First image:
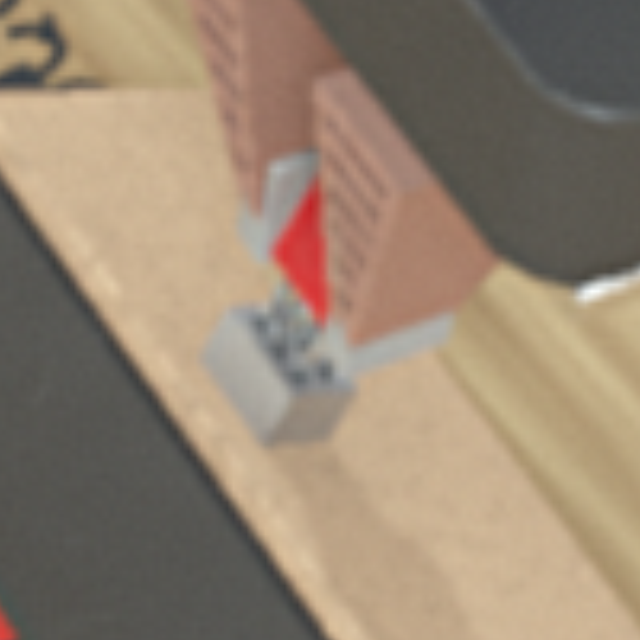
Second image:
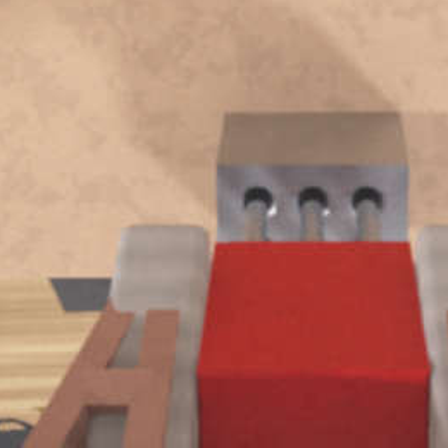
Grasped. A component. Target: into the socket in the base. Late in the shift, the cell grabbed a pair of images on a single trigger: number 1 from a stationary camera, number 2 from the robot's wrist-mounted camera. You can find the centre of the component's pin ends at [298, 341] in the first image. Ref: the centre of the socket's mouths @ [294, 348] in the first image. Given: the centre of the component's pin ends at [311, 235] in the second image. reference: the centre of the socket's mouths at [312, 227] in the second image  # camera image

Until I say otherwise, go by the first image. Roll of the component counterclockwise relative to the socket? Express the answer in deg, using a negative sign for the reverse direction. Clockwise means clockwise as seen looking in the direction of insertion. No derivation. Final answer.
0
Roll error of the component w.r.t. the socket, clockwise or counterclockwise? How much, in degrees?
0°
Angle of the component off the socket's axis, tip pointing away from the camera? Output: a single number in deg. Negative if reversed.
0
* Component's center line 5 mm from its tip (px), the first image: [314, 315]
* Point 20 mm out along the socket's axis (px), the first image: [356, 244]
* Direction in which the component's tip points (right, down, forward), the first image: [-0.47, 0.66, 0.59]
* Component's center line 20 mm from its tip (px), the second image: [313, 393]
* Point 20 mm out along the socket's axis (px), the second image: [313, 380]
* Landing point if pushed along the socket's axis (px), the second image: [311, 227]
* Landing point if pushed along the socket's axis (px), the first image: [294, 348]
